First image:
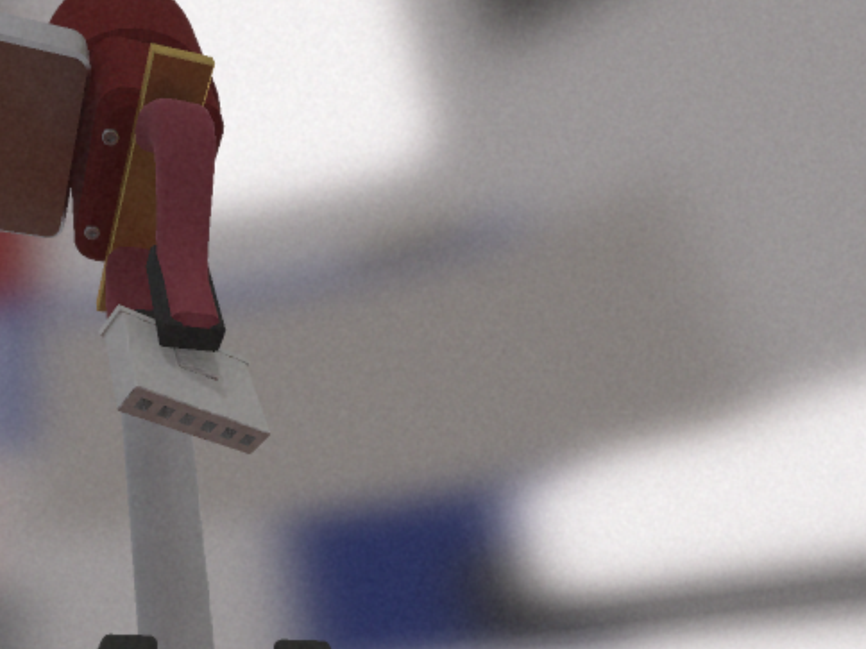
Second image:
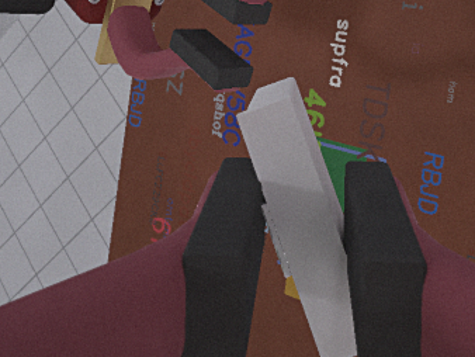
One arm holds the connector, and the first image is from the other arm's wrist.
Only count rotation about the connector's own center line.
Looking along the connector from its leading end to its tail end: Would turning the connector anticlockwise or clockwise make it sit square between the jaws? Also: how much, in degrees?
21° anticlockwise
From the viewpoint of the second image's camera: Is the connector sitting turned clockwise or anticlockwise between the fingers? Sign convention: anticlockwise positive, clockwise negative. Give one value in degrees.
+21
